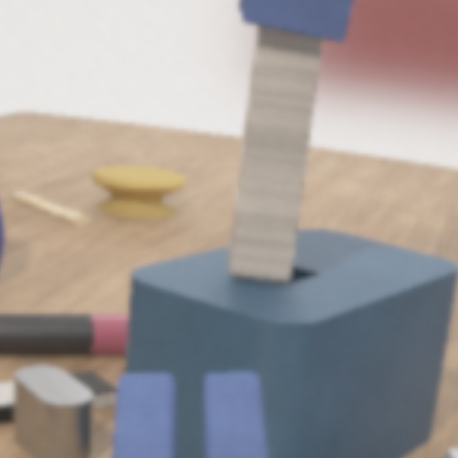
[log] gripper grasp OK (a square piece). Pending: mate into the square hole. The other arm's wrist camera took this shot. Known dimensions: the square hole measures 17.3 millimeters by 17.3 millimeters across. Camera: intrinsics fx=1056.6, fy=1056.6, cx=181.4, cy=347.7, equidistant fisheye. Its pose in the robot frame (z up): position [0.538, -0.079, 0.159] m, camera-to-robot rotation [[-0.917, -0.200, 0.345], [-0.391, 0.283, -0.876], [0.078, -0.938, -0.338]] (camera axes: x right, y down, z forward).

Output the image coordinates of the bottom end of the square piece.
(257, 274)

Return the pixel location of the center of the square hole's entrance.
(276, 271)

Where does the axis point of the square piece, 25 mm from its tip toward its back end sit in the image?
(270, 176)

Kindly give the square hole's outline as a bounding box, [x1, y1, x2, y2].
[230, 259, 321, 284]

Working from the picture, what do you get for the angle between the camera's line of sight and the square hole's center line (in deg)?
75

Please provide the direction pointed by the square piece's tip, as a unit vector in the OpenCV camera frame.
[-0.11, 0.95, 0.30]

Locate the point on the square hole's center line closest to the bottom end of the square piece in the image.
(277, 264)

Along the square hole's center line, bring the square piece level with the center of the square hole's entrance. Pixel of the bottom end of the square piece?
(256, 281)

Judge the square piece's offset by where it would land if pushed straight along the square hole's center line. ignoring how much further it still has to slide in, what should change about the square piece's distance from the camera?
make it farther

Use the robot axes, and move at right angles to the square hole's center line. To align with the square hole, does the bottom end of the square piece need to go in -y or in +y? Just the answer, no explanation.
-y

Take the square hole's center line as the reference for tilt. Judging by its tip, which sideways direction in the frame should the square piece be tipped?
Right

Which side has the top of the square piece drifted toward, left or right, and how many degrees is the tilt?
Right, 2°

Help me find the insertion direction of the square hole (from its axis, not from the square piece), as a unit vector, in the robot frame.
[0.00, 0.00, -1.00]

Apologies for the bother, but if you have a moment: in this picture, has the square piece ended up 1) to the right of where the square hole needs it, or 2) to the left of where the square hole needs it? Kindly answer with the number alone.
2

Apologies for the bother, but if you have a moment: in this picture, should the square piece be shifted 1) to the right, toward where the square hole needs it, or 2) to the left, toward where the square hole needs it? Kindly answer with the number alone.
1

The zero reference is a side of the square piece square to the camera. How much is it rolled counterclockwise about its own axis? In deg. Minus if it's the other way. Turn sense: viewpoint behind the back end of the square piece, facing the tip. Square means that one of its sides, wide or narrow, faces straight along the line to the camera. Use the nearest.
+6

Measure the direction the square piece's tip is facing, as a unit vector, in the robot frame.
[0.01, 0.05, -1.00]

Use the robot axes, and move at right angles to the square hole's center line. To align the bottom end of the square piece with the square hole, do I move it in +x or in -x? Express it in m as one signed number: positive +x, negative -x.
-0.0012
